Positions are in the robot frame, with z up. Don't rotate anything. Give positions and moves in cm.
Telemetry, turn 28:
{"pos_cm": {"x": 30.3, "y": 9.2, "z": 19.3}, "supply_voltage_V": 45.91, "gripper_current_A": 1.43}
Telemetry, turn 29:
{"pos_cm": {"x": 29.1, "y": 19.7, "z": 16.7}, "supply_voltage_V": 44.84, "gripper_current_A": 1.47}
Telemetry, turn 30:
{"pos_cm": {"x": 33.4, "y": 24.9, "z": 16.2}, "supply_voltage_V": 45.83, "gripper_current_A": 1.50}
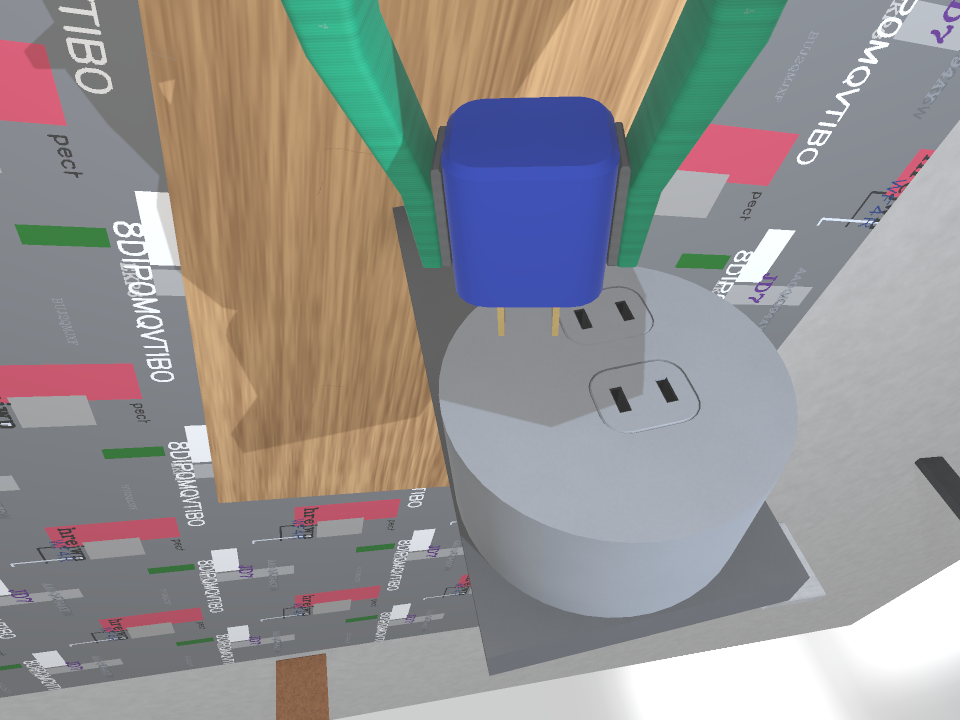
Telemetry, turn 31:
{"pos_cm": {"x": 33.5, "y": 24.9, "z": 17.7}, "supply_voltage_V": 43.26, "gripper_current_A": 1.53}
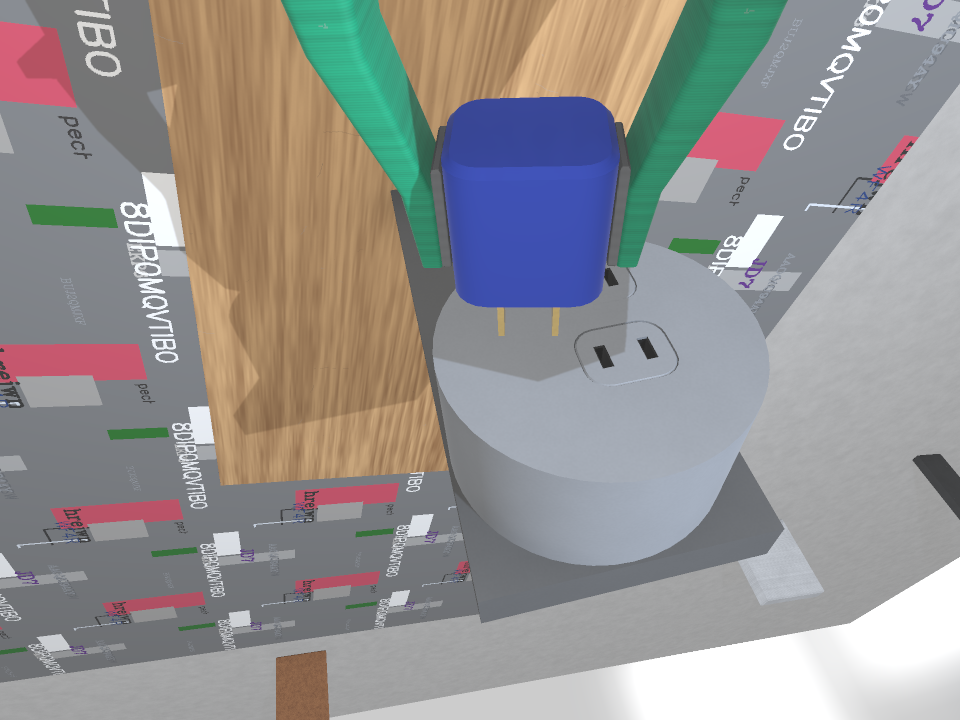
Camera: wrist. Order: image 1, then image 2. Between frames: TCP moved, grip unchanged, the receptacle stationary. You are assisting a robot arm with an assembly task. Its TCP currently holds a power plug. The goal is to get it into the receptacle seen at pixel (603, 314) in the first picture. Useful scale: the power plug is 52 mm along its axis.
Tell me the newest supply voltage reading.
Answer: 43.26 V
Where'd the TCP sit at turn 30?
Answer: {"x": 33.4, "y": 24.9, "z": 16.2}
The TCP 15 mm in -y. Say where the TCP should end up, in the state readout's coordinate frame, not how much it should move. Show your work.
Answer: Now at {"x": 33.5, "y": 24.9, "z": 17.7}
Move by {"x": 0.0, "y": -1.5, "z": 0.0}
x: 33.5 + 0.0 = 33.5
y: 24.9 - 1.5 = 23.4
z: 17.7 + 0.0 = 17.7
Answer: {"x": 33.5, "y": 23.4, "z": 17.7}
